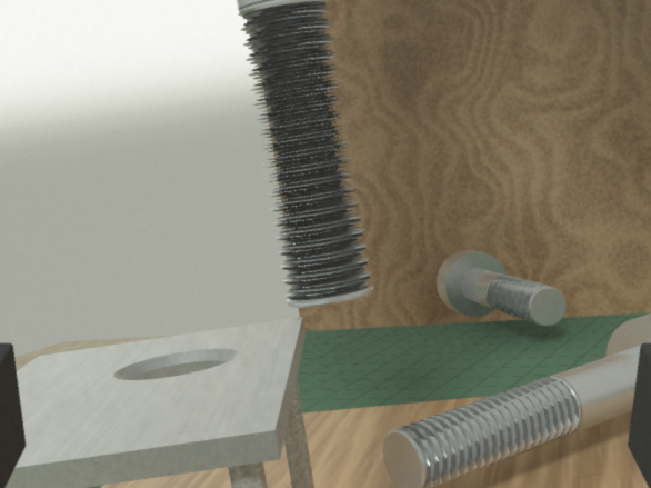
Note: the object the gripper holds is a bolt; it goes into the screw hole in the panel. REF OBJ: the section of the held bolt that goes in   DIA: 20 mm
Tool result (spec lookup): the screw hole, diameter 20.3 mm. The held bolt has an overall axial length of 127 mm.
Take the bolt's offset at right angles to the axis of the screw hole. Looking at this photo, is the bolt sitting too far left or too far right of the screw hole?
It's sitting too far right.
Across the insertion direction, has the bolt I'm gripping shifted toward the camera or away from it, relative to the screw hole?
It has shifted away from the camera.
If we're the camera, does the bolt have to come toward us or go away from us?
toward us
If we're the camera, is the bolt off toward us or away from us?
away from us
